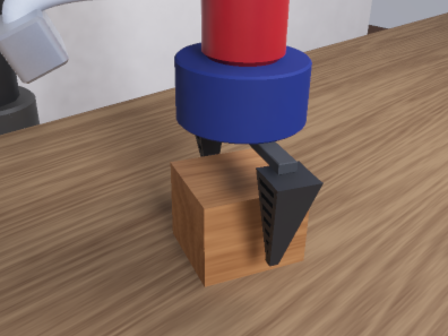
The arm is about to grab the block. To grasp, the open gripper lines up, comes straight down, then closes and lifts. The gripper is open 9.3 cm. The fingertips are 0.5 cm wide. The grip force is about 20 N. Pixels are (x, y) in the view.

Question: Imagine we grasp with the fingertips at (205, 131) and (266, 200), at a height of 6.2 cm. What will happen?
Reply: The fingers miss it, and close on air.
